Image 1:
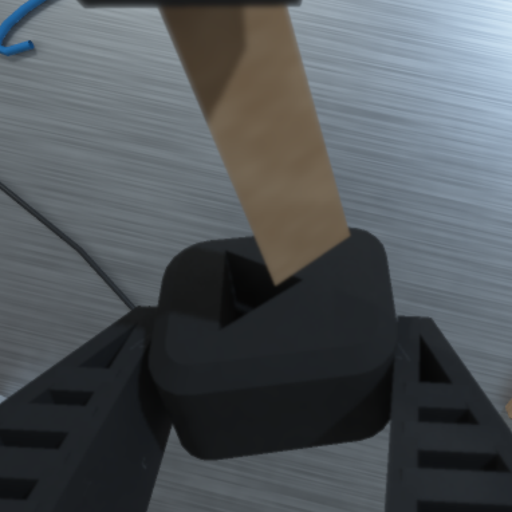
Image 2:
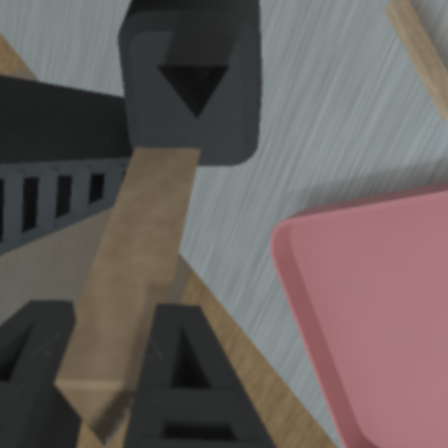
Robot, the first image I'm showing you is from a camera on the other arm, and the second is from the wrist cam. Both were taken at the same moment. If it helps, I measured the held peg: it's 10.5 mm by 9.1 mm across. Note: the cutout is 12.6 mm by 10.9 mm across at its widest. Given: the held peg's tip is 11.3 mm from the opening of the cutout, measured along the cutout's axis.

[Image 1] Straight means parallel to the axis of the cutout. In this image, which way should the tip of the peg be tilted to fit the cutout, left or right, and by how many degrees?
Left, 8 degrees
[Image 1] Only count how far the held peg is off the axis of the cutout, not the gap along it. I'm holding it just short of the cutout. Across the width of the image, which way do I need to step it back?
To the left.
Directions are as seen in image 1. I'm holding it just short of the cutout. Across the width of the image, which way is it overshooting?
To the right.
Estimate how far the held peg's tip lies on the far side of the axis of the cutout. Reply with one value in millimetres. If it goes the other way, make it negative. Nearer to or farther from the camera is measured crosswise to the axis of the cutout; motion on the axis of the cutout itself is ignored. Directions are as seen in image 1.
-4.4
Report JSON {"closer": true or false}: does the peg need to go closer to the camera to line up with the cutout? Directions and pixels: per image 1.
{"closer": false}
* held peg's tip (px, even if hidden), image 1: [302, 247]
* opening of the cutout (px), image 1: [249, 285]
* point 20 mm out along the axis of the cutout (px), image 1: [228, 183]
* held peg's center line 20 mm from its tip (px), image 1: [259, 127]
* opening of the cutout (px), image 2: [194, 83]
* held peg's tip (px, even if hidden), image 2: [169, 163]
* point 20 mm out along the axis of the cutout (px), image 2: [179, 157]
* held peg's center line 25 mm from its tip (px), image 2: [143, 258]
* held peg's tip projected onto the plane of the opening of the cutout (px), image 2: [178, 122]
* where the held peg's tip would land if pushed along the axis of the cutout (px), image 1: [308, 300]
